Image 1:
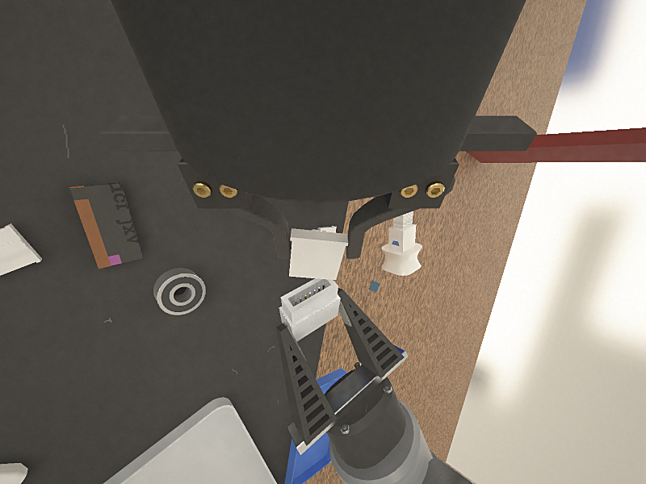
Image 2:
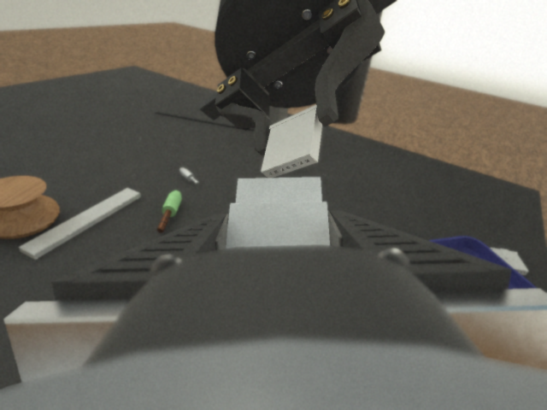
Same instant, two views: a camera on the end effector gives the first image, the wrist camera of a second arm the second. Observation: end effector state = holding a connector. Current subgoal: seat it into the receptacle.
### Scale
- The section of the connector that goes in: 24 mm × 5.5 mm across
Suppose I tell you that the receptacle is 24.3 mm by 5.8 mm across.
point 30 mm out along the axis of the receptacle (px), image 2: [280, 129]

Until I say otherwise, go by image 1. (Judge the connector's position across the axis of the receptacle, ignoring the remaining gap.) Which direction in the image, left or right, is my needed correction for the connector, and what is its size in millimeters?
Left, 1.5 mm

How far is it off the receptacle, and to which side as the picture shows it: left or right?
1.5 mm to the right

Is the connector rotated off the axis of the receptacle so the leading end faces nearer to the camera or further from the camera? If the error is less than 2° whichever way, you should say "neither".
nearer

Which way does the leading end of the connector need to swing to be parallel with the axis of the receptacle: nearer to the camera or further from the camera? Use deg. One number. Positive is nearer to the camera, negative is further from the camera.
-4
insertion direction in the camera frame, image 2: [-0.02, 0.84, -0.55]
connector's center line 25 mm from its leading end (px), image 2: [296, 122]
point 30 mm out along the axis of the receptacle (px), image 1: [309, 255]
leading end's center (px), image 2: [288, 167]
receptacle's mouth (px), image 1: [310, 291]
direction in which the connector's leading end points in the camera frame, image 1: [-0.13, 0.71, 0.69]
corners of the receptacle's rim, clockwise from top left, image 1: [287, 298], [325, 277], [331, 284], [293, 306]

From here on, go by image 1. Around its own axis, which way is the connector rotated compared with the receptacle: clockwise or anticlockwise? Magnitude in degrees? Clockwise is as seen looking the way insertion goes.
clockwise, 34°

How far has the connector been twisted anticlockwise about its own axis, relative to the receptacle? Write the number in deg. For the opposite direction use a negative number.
-34
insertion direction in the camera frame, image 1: [-0.02, 0.66, 0.75]
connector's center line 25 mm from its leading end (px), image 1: [319, 238]

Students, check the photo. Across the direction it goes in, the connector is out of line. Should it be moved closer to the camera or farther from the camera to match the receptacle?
Closer
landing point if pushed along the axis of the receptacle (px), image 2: [288, 190]
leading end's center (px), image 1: [312, 274]

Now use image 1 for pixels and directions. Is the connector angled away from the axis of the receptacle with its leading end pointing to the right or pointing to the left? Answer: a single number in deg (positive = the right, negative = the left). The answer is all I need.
-7
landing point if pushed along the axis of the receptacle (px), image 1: [312, 286]
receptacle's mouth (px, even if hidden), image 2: [279, 187]
